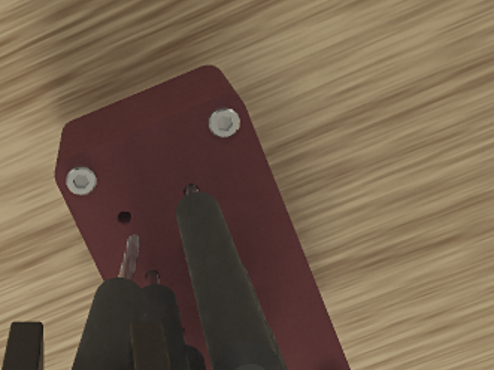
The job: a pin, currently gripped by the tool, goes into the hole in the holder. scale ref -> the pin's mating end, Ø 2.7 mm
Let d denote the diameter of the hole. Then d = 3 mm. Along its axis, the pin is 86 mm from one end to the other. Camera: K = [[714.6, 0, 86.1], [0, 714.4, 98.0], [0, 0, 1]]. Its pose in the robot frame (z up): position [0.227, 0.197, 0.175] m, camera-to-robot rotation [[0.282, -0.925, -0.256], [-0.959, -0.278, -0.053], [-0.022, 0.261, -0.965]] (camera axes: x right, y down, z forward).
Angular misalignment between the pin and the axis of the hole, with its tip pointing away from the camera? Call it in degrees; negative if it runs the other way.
6
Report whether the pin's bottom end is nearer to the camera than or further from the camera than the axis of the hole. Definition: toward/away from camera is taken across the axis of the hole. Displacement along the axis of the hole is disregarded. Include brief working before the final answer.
Tip at (135, 234), hole at (124, 217)
Gap along the axis ≈ 5.4 mm
Pushed straight in, it lands at (134, 223)
Its miss has a component of 6.6 px further from the camera
Scale that way ≈ 4.15 px/mm
Offset = 6.6 / 4.15 = 1.6 mm
So: further
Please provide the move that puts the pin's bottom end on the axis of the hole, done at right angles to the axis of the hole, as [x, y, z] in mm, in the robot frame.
[0.7, 2.5, 0.0]
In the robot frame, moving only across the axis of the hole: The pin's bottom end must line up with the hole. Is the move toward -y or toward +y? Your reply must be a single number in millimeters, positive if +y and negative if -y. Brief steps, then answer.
Move to the right ≈ -2.0 mm, along [0.37, -0.93, 0.00]
Move further from the camera ≈ -1.6 mm, along [-0.93, -0.37, 0.00]
y: -2.0 × -0.93 + -1.6 × -0.37 = 2.5 mm
So: 2.5
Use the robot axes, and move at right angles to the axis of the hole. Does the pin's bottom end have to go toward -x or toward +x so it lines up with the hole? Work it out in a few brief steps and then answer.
Move to the right ≈ -2.0 mm, along [0.37, -0.93, 0.00]
Move further from the camera ≈ -1.6 mm, along [-0.93, -0.37, 0.00]
x: -2.0 × 0.37 + -1.6 × -0.93 = 0.7 mm
So: +x
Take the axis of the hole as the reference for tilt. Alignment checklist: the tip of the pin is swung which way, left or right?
right
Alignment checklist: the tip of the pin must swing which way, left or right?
left
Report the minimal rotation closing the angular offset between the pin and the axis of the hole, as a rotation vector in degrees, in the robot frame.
[8, -3, 0]
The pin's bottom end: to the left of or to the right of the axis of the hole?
right
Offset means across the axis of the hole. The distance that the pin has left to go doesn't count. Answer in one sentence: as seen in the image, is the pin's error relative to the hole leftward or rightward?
Its error is rightward.
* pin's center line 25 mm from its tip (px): (124, 283)
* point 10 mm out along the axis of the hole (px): (126, 237)
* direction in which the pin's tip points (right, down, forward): [0.15, -0.17, 0.97]
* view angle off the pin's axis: 21°
